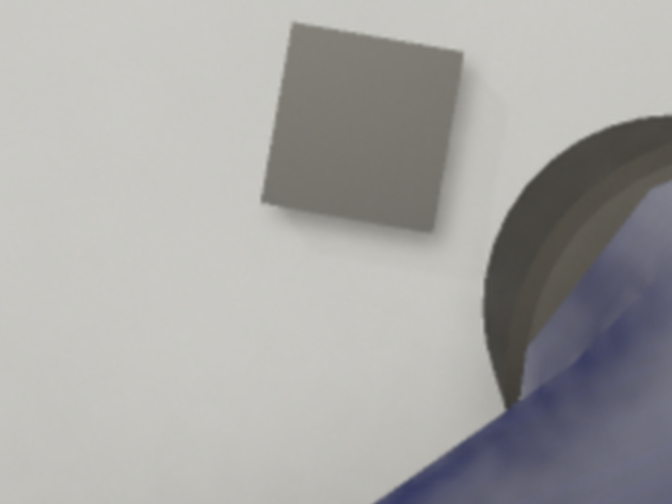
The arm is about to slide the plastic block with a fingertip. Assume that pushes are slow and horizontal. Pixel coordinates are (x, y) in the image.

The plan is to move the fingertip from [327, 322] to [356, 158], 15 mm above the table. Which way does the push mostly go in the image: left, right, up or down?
up

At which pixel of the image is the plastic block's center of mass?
[363, 124]

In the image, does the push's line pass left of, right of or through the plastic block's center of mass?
Through it

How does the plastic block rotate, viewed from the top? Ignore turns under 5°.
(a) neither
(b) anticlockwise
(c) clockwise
a
